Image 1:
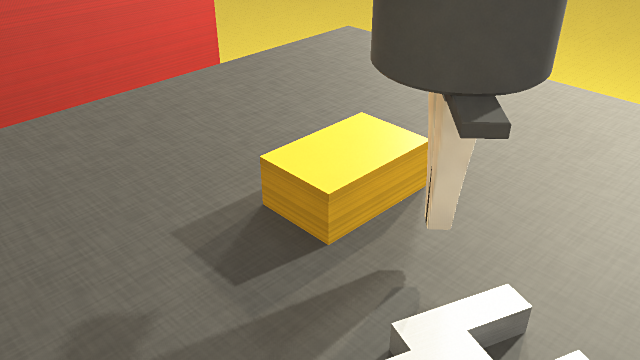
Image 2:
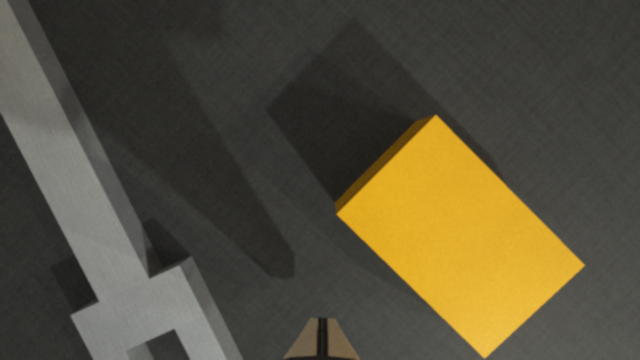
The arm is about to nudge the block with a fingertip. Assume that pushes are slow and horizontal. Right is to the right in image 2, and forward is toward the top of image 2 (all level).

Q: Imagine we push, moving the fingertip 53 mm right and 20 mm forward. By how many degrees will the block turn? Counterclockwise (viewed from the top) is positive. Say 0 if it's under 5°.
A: 21

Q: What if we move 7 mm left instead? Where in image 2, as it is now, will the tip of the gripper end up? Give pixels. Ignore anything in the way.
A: [307, 329]

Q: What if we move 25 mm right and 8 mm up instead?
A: [383, 340]

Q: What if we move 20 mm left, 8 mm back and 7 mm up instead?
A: [274, 355]
